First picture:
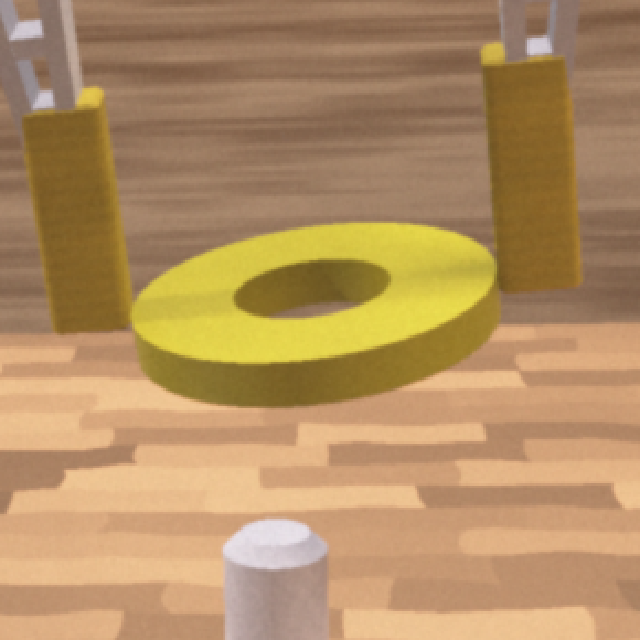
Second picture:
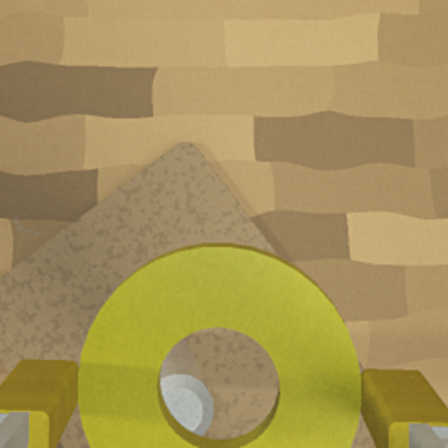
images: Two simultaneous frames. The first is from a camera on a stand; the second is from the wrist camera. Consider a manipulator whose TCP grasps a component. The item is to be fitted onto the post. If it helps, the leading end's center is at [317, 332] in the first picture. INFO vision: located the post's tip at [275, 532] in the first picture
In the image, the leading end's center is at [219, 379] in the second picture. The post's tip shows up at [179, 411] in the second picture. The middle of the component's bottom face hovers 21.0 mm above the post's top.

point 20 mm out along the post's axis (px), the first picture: [272, 365]
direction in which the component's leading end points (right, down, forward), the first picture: [0.17, 0.90, 0.40]
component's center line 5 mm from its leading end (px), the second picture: [218, 388]
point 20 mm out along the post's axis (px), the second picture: [185, 438]
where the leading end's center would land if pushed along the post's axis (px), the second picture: [208, 358]
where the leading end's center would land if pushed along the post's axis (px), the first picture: [319, 504]

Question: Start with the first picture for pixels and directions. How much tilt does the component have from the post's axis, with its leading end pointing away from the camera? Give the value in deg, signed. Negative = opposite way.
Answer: +5.0

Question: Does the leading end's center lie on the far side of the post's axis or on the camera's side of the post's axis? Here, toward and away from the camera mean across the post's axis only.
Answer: far side

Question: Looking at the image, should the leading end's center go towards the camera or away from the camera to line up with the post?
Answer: towards

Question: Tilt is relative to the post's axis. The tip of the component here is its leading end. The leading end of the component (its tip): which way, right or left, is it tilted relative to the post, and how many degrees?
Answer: Right, 6.8°

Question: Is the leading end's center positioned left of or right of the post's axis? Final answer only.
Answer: right

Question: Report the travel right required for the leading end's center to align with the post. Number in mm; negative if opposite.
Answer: -5.2

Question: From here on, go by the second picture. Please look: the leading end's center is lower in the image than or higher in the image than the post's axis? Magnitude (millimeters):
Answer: higher, 8.8 mm

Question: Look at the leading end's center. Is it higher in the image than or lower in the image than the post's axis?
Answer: higher
